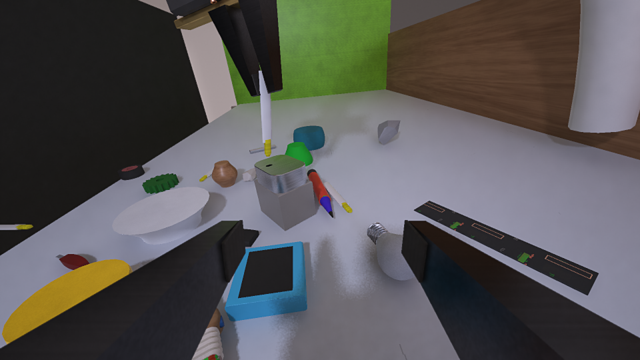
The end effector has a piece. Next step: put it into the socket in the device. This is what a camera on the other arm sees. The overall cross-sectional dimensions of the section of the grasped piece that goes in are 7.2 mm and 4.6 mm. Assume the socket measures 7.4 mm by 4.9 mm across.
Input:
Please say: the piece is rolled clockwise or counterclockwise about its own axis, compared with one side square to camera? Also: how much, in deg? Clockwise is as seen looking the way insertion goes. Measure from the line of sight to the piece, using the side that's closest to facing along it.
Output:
Unclear from this view: probably between 11° clockwise and 56° counterclockwise. A closer look or another angle would help.
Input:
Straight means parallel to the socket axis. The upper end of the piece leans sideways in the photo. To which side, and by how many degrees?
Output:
Right, 8°
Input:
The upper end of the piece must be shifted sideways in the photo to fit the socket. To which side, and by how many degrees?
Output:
Left, 8°
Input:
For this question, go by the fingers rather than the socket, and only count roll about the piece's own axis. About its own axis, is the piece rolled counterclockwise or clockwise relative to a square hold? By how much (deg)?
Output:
Hard to tell from this view: somewhere between 66° clockwise and 2° counterclockwise. I'd look again from closer, or from another side.
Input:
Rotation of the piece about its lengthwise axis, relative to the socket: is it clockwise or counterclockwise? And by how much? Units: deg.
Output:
Hard to tell from this view: somewhere between 52° clockwise and 15° counterclockwise. A closer look or another angle would help.
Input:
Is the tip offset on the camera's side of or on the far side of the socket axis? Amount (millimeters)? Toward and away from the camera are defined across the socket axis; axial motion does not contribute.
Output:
Hard to tell from this view: probably between 13.0 mm to the camera's side and 0.0 mm. A closer look or another angle would help.
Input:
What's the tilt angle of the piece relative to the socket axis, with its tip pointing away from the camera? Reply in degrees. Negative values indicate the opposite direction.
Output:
+6
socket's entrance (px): (269, 165)
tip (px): (268, 156)
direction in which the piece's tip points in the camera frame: [-0.07, 0.86, 0.50]
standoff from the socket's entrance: 12.0 mm
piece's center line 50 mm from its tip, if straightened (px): (258, 107)
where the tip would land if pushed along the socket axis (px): (270, 166)
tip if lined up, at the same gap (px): (267, 155)
